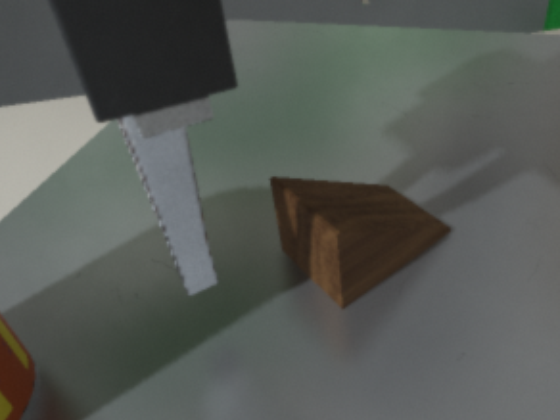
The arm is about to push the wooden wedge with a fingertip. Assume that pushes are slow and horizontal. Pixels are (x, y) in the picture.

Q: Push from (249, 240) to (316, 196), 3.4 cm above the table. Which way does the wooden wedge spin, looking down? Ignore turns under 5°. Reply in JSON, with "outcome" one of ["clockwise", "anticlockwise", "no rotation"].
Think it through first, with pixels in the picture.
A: In the picture, it goes mostly right.
The center of mass is at (351, 228). Projected to the push's height, it's at (349, 203).
The push's line passes above the center of mass.
Pushing right, above the center of mass, turns it clockwise.
Answer: {"outcome": "clockwise"}
